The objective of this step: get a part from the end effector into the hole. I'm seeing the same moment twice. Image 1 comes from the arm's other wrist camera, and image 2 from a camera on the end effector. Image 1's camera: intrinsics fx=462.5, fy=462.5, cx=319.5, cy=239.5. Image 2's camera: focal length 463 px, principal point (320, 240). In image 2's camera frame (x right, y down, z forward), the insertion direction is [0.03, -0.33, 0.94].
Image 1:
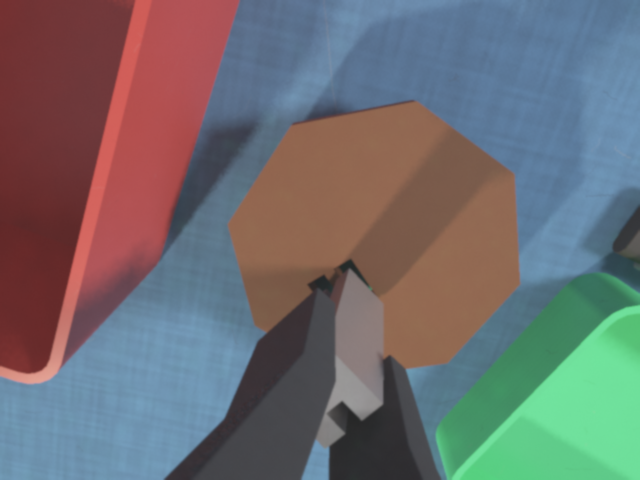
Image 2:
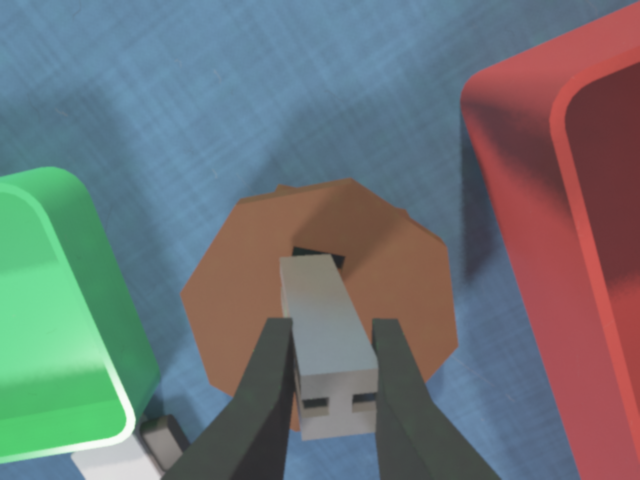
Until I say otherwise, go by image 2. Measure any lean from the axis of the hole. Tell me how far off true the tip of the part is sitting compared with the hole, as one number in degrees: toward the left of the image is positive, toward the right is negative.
10°

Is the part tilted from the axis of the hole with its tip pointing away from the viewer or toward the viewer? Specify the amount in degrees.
0°

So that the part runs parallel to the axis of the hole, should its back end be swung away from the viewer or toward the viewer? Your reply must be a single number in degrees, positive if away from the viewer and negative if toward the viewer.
0

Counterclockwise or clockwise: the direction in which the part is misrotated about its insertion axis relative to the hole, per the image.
counterclockwise

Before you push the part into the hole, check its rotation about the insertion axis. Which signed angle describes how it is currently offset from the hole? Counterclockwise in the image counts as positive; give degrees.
+12°

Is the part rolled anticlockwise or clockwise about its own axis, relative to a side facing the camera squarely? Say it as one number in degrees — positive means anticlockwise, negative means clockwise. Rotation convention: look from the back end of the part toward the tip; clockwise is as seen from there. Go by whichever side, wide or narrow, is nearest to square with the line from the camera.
-13

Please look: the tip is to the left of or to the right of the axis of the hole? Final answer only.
left

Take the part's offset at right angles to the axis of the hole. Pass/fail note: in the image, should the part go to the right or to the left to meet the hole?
To the right
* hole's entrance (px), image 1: (342, 291)
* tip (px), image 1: (348, 301)
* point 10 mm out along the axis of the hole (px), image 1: (343, 307)
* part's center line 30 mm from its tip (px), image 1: (338, 345)
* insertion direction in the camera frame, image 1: [0.03, -0.33, 0.94]
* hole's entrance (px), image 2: (314, 275)
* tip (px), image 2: (305, 278)
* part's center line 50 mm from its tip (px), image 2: (338, 395)
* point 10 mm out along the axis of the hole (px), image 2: (313, 290)
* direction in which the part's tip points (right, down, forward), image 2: [-0.15, -0.35, 0.93]
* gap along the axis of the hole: 2.9 mm
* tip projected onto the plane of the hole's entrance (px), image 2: (306, 274)
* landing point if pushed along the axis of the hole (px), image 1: (348, 297)
